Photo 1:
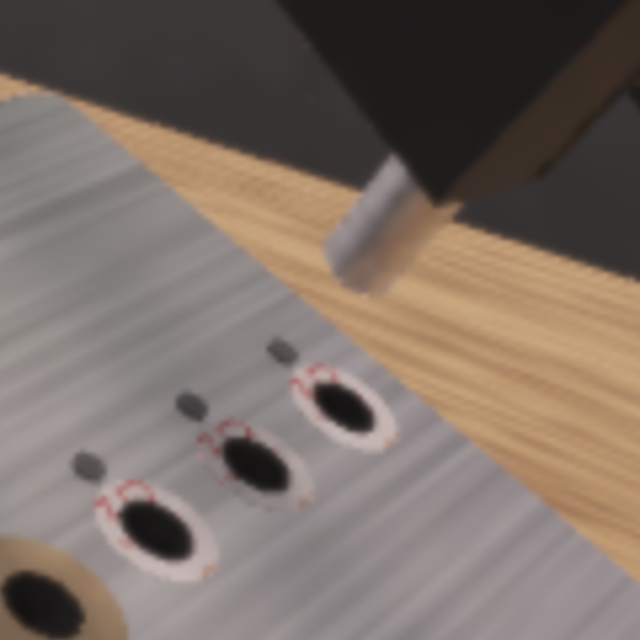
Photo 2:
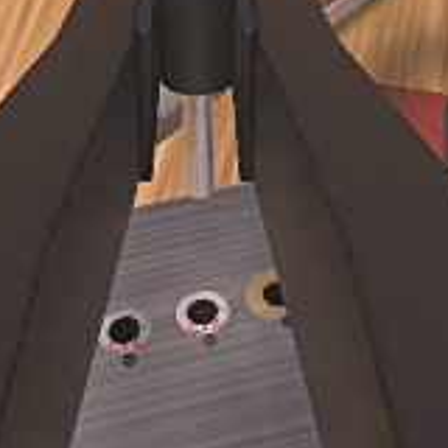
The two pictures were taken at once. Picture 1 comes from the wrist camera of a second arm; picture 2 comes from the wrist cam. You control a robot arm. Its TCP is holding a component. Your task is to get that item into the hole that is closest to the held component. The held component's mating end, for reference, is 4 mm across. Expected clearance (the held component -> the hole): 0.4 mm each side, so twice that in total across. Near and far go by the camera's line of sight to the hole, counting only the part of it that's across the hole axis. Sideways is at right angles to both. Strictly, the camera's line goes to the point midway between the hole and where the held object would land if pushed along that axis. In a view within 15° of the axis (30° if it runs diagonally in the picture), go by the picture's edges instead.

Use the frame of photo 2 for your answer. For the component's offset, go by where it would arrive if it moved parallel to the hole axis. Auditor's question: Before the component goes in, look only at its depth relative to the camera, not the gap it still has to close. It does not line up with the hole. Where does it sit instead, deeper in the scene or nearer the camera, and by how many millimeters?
Deeper in the scene, 1.7 mm

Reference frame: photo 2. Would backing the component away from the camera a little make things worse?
Yes

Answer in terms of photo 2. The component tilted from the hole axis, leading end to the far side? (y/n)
no

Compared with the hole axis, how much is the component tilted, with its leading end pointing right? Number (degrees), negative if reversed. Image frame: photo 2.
-4

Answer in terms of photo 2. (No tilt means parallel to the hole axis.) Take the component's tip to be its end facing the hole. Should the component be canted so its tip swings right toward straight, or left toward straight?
Right

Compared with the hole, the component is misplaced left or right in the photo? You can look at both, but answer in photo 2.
Right
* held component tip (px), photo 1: [351, 272]
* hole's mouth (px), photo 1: [156, 531]
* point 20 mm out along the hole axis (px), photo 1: [338, 256]
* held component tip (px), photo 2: [200, 192]
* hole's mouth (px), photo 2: [202, 312]
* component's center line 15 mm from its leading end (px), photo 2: [197, 96]
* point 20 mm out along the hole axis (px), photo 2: [189, 208]
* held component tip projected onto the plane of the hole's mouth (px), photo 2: [213, 300]
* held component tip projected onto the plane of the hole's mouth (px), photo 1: [158, 561]
